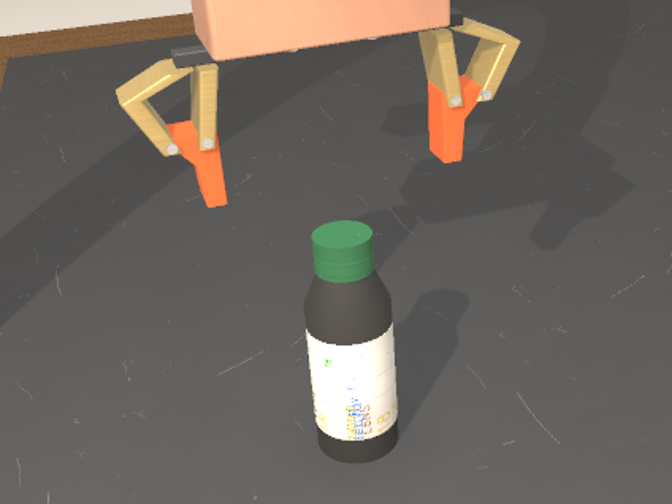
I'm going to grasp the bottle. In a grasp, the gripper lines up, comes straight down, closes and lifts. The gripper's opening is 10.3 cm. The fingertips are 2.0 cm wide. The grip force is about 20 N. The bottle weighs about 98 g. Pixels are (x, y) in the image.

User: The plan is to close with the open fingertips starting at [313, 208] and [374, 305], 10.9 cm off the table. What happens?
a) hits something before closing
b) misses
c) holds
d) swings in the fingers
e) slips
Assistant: c
